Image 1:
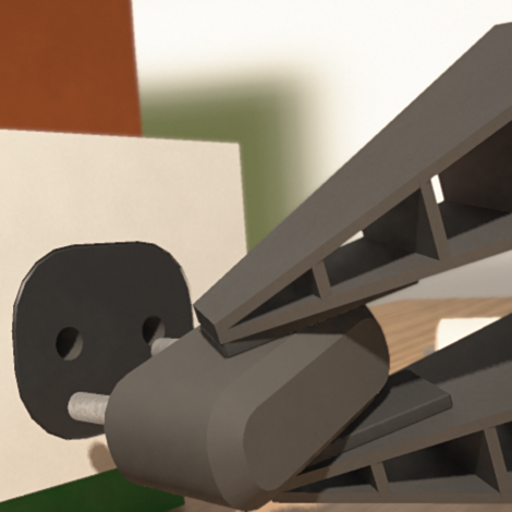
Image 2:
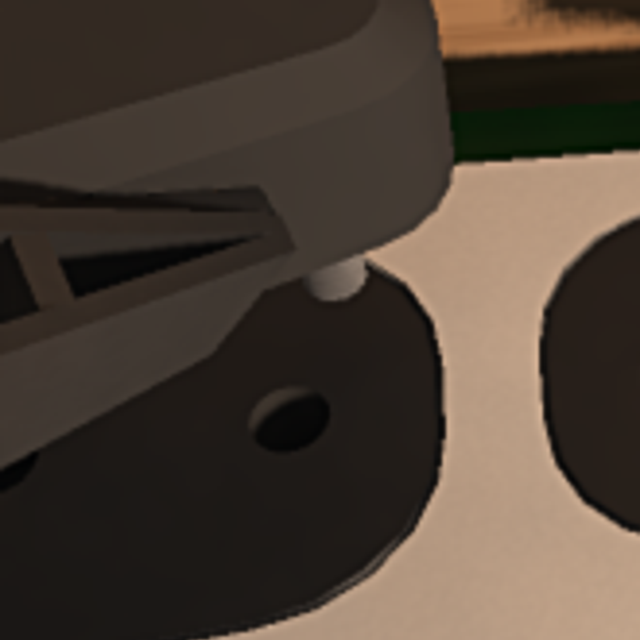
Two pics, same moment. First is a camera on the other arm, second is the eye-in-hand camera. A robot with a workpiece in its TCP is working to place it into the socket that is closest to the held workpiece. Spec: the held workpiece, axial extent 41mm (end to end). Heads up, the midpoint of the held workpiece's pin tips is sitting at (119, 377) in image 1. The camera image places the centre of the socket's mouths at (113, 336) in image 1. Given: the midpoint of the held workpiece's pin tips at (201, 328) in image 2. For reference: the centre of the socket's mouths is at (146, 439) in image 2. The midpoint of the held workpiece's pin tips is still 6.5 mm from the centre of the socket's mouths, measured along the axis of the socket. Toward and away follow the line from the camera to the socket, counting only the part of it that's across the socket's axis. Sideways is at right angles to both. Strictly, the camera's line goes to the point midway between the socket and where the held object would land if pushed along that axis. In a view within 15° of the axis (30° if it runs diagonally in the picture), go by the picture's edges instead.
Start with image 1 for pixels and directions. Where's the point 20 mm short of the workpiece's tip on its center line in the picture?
(206, 385)
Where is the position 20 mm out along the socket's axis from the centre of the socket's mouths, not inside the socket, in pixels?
(194, 339)
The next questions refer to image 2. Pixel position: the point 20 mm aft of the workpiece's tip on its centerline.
(143, 211)
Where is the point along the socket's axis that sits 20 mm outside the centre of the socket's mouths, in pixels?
(76, 340)
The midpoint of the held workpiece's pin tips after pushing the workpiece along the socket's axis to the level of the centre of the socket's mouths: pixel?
(217, 360)
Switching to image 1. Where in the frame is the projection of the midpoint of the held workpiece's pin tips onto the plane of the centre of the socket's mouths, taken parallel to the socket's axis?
(95, 374)
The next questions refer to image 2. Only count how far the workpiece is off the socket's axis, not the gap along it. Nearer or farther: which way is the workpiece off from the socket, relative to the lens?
Farther
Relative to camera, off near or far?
Far
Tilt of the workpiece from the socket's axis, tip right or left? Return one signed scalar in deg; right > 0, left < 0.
0
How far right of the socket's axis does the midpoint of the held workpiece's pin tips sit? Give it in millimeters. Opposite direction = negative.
6.6
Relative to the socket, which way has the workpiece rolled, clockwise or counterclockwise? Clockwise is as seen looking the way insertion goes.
Counterclockwise
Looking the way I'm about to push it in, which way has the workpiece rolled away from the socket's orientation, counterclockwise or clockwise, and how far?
Counterclockwise, 20°.
